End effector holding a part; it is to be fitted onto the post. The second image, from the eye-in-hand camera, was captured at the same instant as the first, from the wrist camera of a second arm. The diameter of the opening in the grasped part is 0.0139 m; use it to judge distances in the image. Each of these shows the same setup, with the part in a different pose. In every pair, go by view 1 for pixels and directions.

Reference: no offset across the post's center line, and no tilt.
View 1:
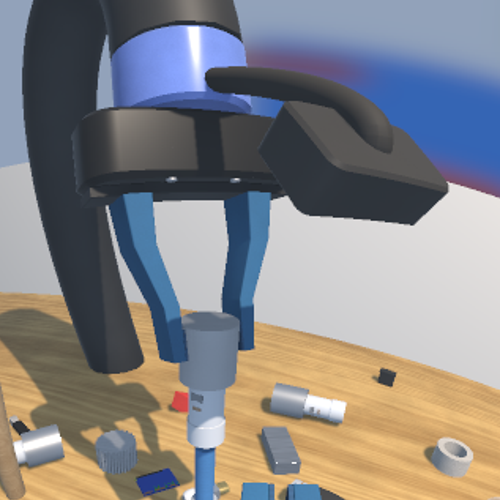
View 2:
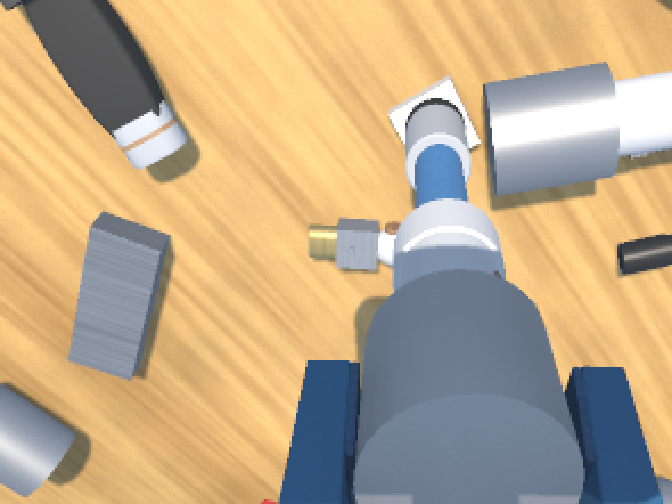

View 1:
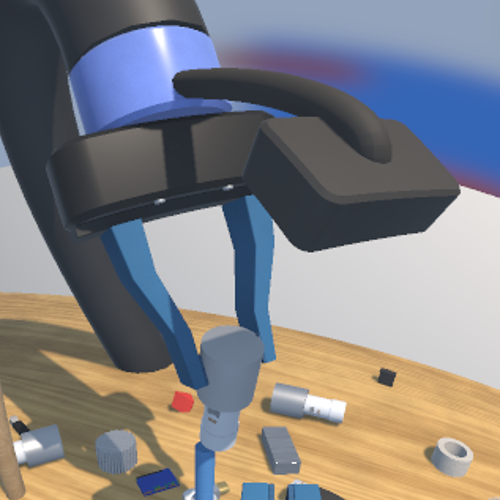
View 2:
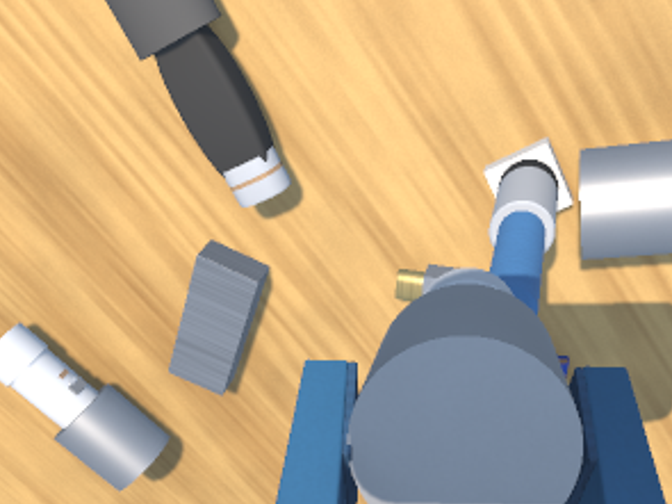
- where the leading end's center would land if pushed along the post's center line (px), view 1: (217, 442)
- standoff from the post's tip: 0.4 cm

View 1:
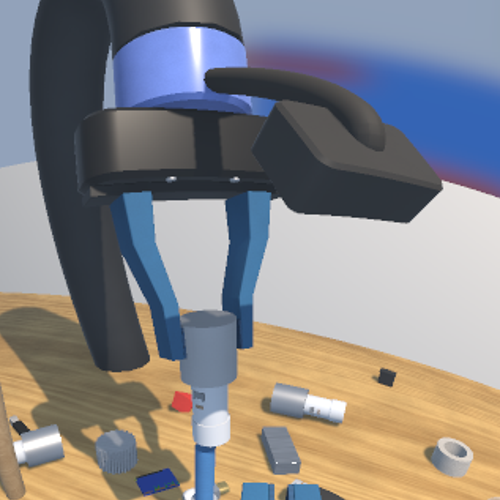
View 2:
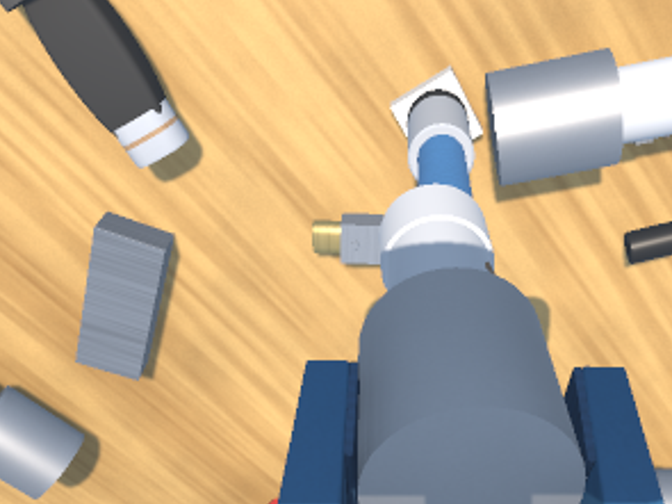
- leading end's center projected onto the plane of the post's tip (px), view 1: (211, 445)
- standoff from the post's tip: 0.7 cm

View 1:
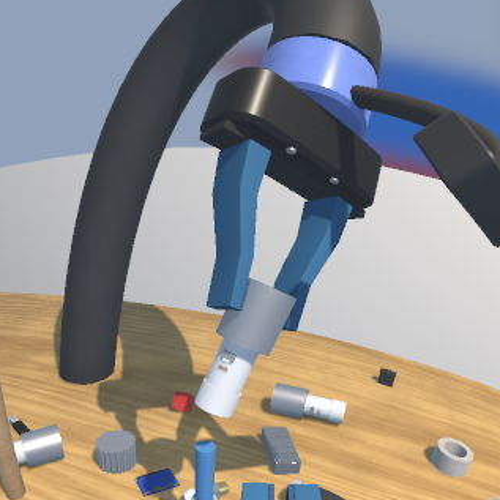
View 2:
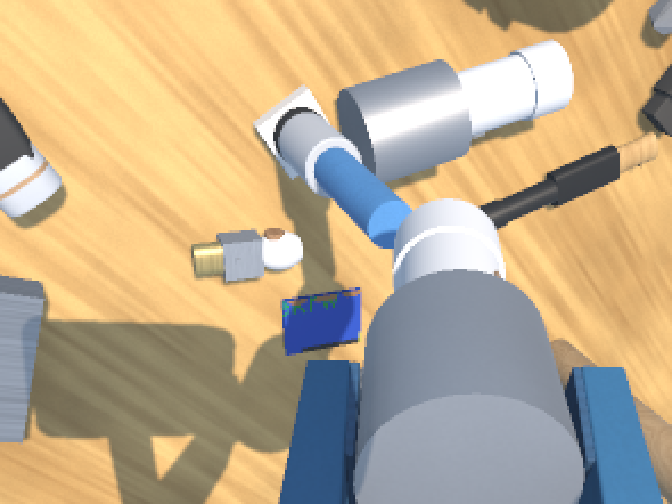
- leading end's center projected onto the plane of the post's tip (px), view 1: (211, 452)
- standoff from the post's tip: 3.1 cm
